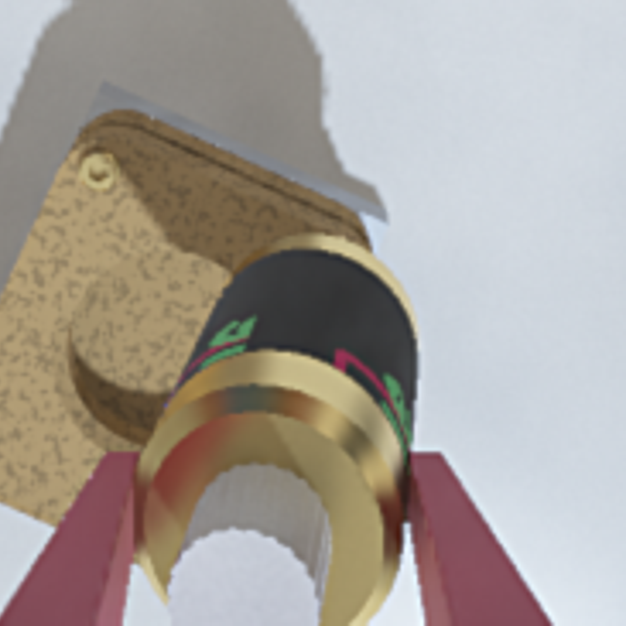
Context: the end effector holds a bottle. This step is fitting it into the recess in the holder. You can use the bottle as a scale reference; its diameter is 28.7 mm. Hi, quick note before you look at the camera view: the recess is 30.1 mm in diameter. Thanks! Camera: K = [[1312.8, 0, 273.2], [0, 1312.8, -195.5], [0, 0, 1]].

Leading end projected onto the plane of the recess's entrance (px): [314, 297]

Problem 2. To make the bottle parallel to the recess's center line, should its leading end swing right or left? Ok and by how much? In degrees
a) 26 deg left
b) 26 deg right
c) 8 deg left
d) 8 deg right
c

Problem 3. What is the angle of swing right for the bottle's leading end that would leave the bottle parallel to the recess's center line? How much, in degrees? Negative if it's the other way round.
-8
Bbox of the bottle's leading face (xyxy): [229, 244, 405, 419]

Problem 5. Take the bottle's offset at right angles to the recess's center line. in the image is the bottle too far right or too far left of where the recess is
too far right

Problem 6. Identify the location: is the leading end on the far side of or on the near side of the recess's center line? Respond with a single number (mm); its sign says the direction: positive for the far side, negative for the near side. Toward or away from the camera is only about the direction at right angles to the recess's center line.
-10

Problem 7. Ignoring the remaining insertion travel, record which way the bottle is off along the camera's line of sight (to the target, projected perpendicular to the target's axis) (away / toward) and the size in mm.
Toward, 10 mm
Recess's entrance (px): [165, 355]
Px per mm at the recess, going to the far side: 6.7
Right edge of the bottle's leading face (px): [405, 342]
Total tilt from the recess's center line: 8 deg
